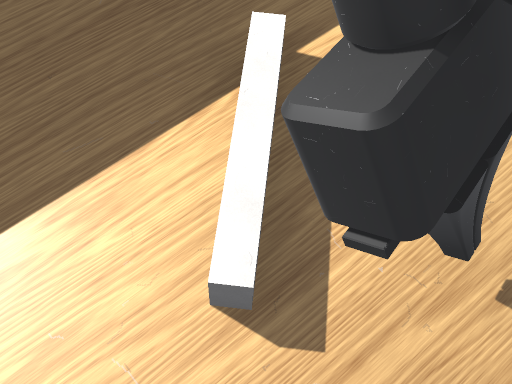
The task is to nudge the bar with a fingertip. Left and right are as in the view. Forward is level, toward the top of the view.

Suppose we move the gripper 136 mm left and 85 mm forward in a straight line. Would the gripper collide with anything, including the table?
Yes
